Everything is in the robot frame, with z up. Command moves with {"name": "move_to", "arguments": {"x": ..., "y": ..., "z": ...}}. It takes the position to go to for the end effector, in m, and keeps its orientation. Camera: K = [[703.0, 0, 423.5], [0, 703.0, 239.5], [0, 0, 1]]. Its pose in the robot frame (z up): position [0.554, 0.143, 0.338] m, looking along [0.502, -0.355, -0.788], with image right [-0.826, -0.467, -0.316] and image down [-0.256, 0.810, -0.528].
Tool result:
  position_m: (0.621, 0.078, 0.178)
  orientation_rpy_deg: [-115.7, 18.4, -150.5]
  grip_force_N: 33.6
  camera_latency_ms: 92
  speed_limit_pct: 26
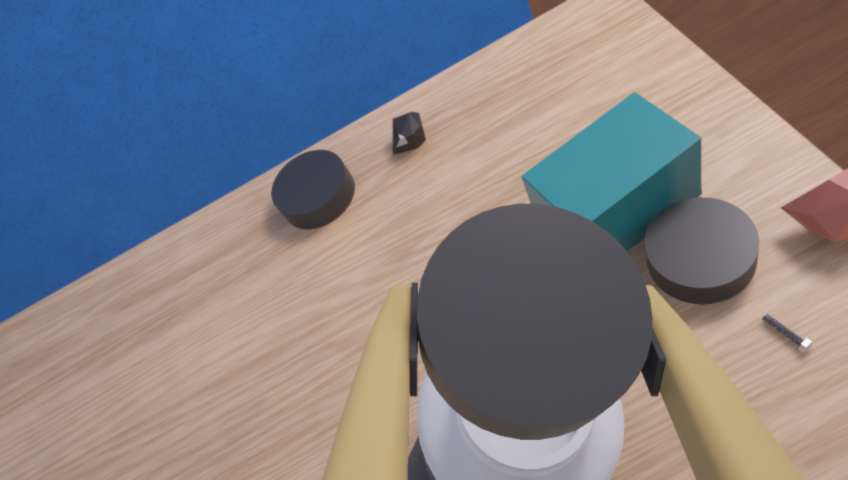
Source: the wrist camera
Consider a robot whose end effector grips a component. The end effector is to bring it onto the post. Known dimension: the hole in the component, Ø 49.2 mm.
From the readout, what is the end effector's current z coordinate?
0.178 m

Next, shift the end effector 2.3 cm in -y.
{"name": "move_to", "arguments": {"x": 0.621, "y": 0.055, "z": 0.178}}

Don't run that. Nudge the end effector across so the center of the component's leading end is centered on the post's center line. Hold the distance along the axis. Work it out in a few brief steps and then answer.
Now at (0.621, 0.078, 0.178)
Move by (-0.006, -0.004, -0.002)
x: 0.621 - 0.006 = 0.615
y: 0.078 - 0.004 = 0.074
z: 0.178 - 0.002 = 0.176
Answer: {"name": "move_to", "arguments": {"x": 0.615, "y": 0.074, "z": 0.176}}
